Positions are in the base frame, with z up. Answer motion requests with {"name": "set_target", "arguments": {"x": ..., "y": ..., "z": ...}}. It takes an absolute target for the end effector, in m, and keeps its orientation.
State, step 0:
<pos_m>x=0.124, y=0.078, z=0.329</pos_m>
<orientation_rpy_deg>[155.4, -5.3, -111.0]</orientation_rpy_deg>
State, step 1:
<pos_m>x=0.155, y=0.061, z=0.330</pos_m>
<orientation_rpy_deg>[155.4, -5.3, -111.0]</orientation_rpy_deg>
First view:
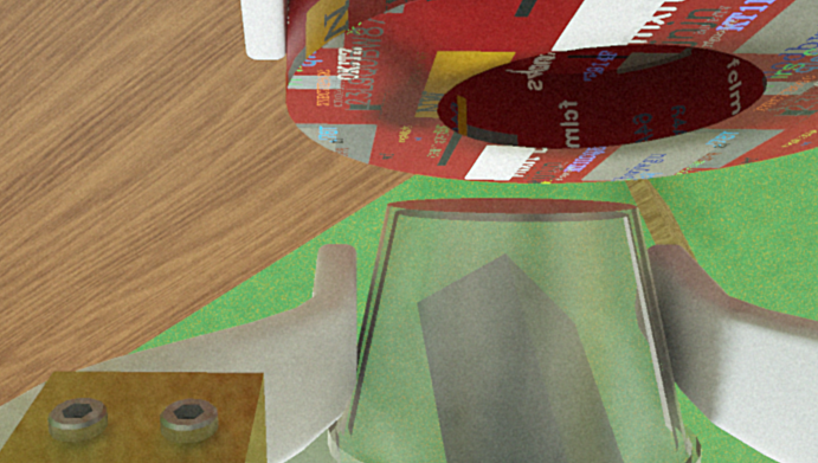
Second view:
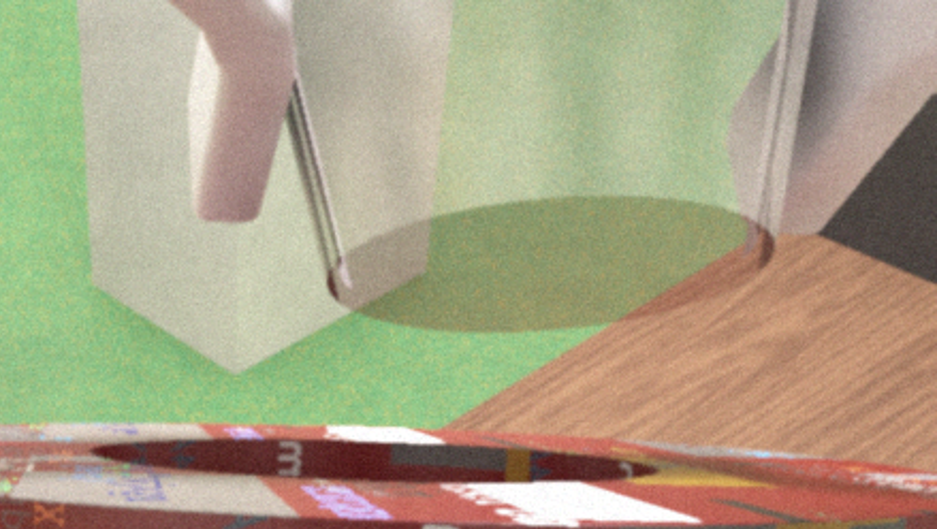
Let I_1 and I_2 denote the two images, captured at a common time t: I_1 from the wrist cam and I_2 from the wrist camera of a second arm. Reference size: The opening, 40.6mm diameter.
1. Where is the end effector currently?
x=0.155, y=0.061, z=0.330

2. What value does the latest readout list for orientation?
[155.4, -5.3, -111.0]

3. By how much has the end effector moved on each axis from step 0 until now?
x=0.031, y=-0.017, z=0.001
